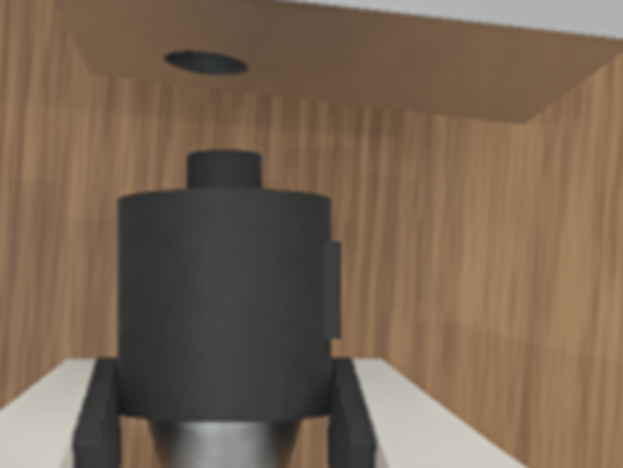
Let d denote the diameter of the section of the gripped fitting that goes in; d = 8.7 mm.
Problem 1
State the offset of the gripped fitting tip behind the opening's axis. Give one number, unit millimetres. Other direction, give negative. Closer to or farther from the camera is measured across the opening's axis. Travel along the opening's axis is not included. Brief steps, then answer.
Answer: Tip at [224, 154], opening at [206, 63]
Gap along the axis ≈ 10.9 mm
Pushed straight in, it lands at [235, 59]
Its miss has a component of 7.9 px toward the viewer
Scale that way ≈ 2.35 px/mm
Offset = 7.9 / 2.35 = 3.4 mm
Answer: -3.4

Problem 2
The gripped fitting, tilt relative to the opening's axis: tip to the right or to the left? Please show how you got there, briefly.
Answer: Tip at [224, 154]
30 mm back along its center line: [224, 422]
If it were straight, that would be at [193, 421]
The difference has a component of 31.3 px to the right
At about 8.94 px/mm, that's 31.3 / 8.94 = 3.5 mm
Its tail end leans asin(3.5 / 30) = 7° that way, so its tip points to the left
Answer: Left
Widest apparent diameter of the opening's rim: 77 px
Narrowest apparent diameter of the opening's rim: 20 px
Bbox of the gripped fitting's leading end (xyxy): [187, 149, 260, 160]
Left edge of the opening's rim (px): [167, 58]
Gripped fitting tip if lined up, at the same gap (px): [195, 156]
